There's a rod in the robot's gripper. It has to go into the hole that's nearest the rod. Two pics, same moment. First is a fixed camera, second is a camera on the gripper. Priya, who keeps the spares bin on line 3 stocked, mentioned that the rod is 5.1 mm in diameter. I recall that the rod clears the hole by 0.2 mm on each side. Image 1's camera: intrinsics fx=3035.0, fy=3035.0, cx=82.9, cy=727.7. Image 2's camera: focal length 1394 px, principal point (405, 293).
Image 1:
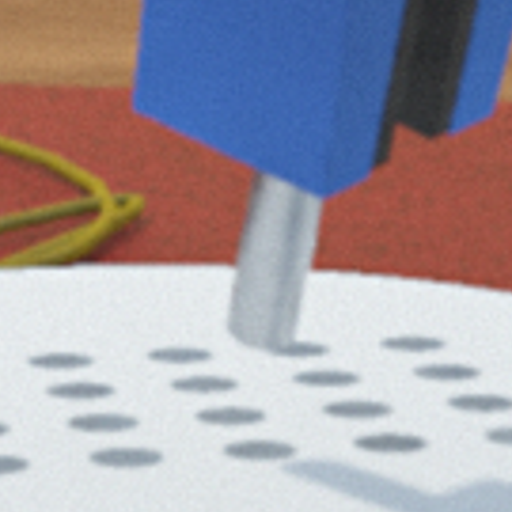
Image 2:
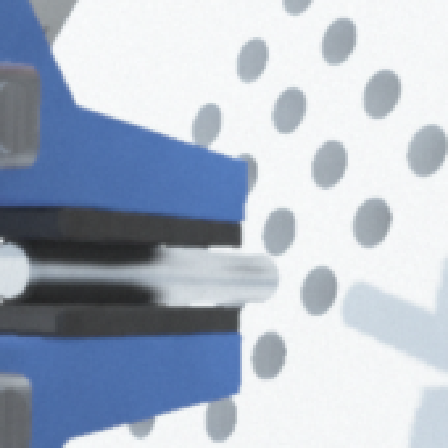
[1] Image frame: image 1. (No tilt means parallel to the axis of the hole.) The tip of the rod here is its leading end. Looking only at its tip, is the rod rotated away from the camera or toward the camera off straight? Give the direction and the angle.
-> Away from the camera, 16°

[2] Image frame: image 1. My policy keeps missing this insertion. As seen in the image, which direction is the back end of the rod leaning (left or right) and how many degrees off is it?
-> Right, 9 degrees

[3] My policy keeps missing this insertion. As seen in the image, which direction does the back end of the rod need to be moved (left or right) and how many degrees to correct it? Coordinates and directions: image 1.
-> Left, 9 degrees
